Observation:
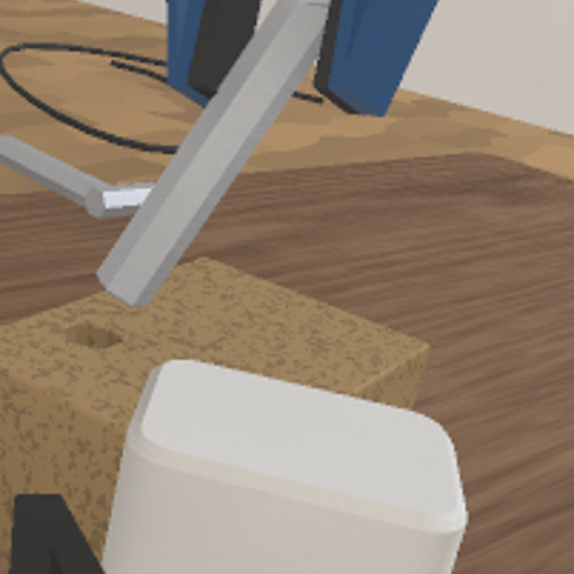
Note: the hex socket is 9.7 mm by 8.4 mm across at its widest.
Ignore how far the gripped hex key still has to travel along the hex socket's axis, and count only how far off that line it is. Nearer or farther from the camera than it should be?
nearer

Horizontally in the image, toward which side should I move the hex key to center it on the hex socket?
The left.

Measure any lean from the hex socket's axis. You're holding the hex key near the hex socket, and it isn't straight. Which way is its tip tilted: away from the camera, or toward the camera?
toward

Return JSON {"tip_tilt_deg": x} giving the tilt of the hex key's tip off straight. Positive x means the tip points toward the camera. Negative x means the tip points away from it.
{"tip_tilt_deg": 3}

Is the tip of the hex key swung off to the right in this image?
No.

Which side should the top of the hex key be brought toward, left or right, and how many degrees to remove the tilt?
Left, 23°
